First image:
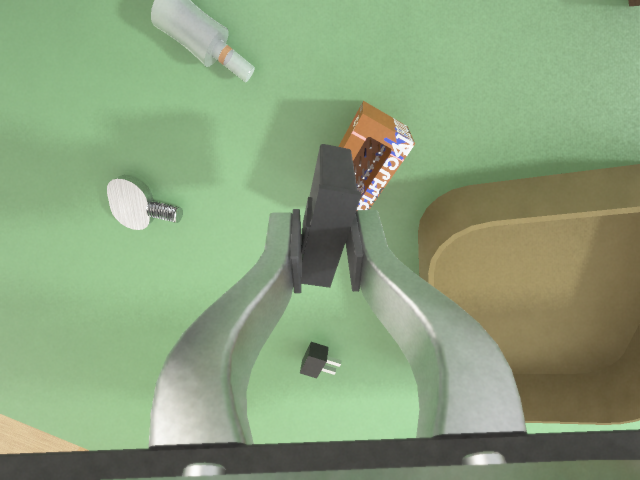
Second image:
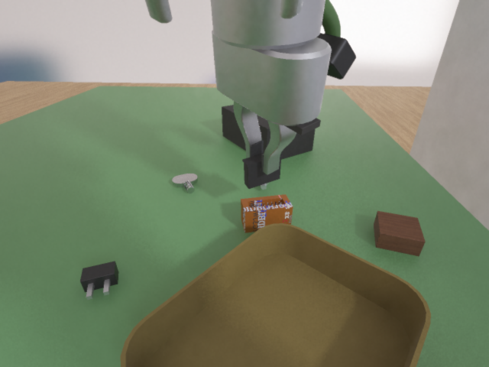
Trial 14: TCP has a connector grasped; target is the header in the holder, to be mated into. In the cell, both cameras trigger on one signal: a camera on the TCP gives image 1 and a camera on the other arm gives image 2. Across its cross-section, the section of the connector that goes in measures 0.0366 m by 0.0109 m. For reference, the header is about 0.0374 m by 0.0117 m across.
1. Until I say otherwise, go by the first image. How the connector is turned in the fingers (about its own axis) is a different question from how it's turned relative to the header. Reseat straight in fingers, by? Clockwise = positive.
-12.1°
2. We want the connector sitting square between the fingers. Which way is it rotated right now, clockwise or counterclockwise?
Right now it's rotated clockwise, by 12.1°.
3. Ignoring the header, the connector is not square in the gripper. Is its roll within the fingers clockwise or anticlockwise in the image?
Clockwise
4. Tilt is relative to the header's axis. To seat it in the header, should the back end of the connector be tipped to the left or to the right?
left
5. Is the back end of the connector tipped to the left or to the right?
right
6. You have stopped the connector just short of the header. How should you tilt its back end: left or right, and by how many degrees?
Left, 7.3°
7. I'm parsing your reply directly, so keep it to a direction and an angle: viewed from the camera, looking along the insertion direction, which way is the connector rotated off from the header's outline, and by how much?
counterclockwise 14.8°
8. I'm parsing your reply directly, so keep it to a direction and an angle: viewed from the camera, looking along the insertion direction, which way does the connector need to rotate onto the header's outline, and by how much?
clockwise 14.8°
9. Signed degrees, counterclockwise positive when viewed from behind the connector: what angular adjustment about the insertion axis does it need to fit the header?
-14.8
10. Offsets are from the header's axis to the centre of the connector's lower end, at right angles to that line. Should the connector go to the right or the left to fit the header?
It should go to the right.
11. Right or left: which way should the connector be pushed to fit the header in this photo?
It should be pushed to the right.
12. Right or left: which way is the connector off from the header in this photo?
It's off to the left.
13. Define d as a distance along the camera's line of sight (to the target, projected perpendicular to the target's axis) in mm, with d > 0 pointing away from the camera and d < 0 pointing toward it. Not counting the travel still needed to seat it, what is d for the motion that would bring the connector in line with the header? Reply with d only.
2.3
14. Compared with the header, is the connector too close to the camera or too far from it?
Too close
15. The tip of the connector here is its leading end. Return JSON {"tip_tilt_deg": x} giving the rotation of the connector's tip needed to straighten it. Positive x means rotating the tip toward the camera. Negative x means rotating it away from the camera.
{"tip_tilt_deg": -6.2}
